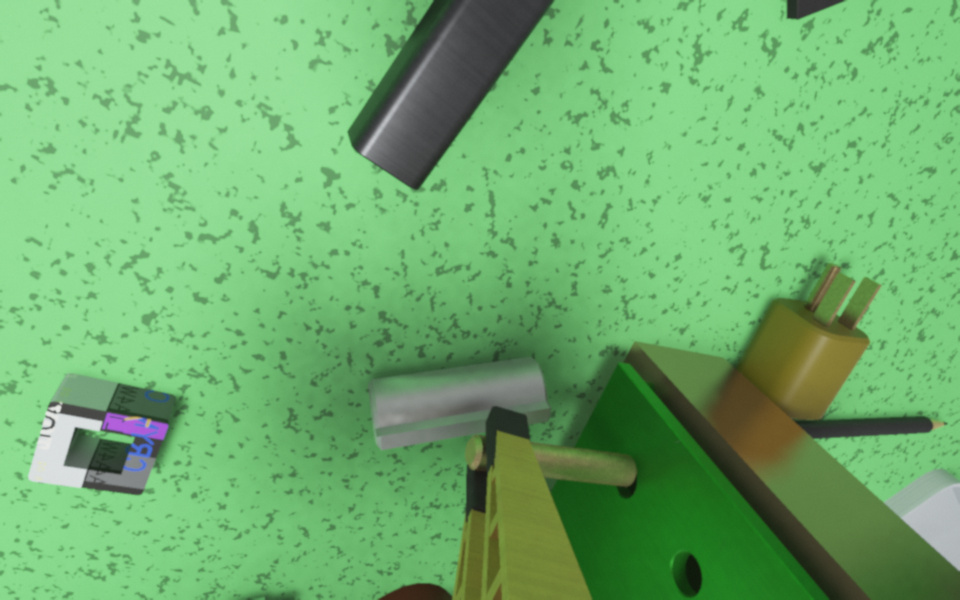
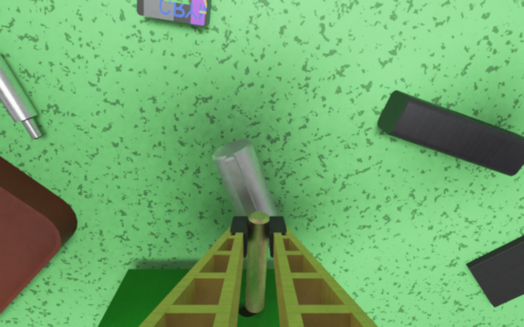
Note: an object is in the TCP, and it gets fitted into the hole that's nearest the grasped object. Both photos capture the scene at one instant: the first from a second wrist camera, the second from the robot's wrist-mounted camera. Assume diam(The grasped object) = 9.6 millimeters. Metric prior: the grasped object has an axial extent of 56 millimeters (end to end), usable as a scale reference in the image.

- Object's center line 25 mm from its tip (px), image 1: (563, 462)
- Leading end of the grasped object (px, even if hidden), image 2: (254, 306)
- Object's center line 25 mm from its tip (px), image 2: (256, 269)
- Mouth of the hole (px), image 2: (247, 307)

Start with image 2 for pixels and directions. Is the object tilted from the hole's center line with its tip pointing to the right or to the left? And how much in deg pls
2 deg left

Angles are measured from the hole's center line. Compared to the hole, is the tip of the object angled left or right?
Left.
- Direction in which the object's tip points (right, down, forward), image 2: [-0.04, 0.92, 0.40]
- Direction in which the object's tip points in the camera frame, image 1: [0.90, 0.21, 0.39]
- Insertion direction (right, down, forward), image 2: [0.00, 0.92, 0.40]
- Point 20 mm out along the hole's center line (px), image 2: (247, 278)
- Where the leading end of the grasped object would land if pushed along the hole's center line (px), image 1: (629, 470)
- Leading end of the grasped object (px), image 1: (628, 470)
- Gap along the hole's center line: 0 mm
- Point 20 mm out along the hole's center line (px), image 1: (572, 475)
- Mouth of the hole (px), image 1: (625, 479)
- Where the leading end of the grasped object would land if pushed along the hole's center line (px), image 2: (254, 307)

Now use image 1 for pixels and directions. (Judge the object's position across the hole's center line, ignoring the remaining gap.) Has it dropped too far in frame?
No
